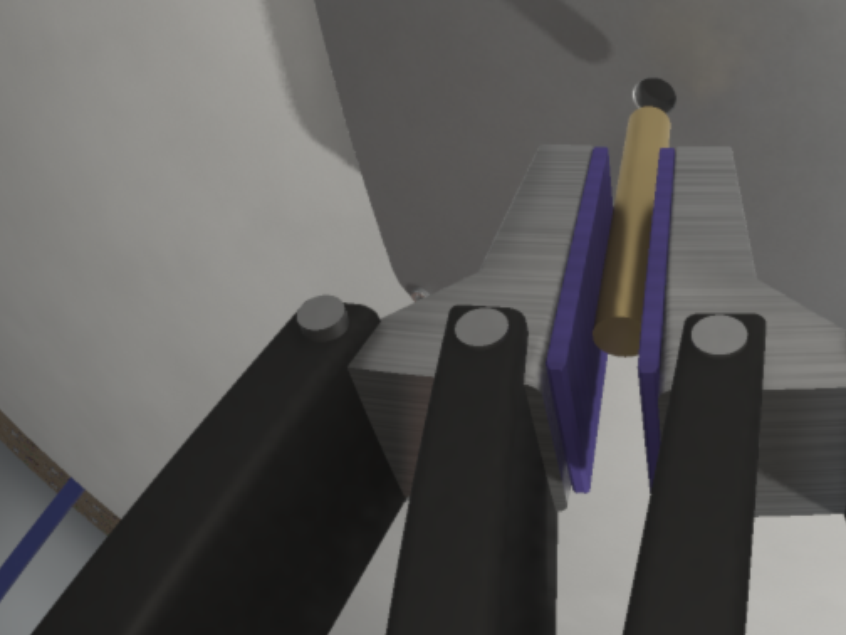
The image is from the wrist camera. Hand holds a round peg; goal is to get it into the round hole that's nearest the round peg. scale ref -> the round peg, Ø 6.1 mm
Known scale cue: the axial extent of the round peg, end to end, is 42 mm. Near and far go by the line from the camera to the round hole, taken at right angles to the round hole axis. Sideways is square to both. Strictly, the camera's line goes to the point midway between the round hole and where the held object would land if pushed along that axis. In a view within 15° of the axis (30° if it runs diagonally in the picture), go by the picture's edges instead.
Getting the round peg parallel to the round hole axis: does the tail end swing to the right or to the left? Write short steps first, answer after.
Tip at [649, 124]
30 mm back along its center line: [631, 262]
If it were straight, that would be at [589, 254]
The difference has a component of 40.9 px to the right
At about 8.85 px/mm, that's 40.9 / 8.85 = 4.6 mm
Its tail end leans asin(4.6 / 30) = 9° that way, so its tip points to the left
Answer: Left
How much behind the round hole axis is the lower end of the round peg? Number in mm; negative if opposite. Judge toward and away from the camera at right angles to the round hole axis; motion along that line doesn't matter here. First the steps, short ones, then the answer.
Tip at [649, 124], round hole at [654, 97]
Gap along the axis ≈ 8.5 mm
Pushed straight in, it lands at [661, 97]
Its miss has a component of 3.0 px toward the viewer
Scale that way ≈ 5.62 px/mm
Offset = 3.0 / 5.62 = 0.5 mm
Answer: -0.5
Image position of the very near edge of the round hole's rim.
[662, 80]
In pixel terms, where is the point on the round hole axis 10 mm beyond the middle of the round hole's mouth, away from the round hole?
[639, 129]
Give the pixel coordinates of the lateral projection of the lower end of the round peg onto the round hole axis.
[641, 124]
